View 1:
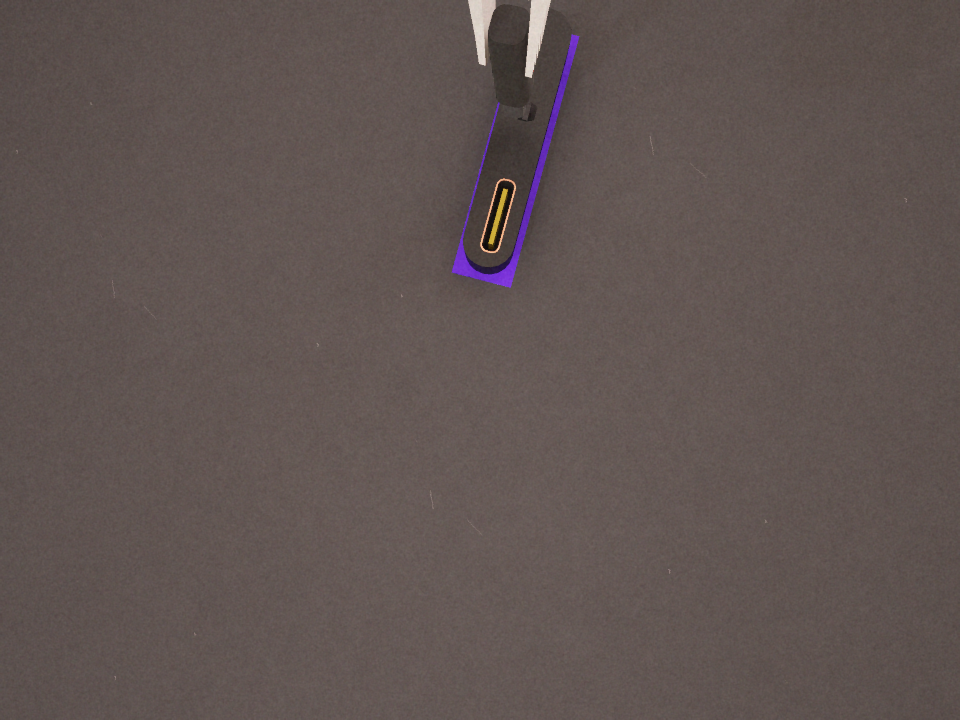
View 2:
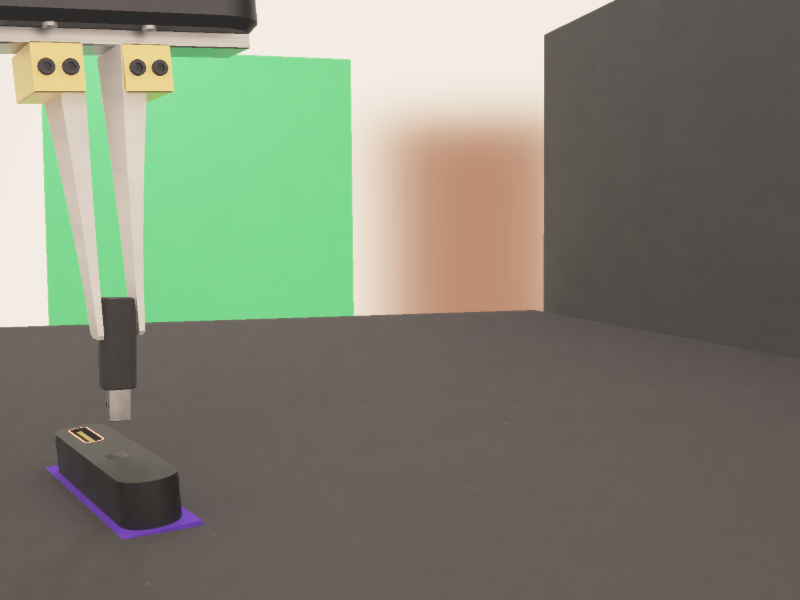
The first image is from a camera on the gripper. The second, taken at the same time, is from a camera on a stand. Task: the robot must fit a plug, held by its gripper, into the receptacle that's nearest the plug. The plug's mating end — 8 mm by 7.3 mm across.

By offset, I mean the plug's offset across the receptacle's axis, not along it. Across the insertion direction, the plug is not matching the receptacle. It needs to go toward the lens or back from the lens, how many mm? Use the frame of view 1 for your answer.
Back from the lens, 5.4 mm.
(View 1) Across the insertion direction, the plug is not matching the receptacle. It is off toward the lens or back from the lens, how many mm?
Toward the lens, 5.4 mm.
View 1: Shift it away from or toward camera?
Away
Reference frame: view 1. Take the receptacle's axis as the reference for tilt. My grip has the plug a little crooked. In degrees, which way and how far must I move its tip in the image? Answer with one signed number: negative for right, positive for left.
5°
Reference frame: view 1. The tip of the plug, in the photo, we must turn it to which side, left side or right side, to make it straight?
left
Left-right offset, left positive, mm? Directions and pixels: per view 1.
4.3 mm
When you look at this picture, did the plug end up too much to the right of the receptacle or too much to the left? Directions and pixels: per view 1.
left
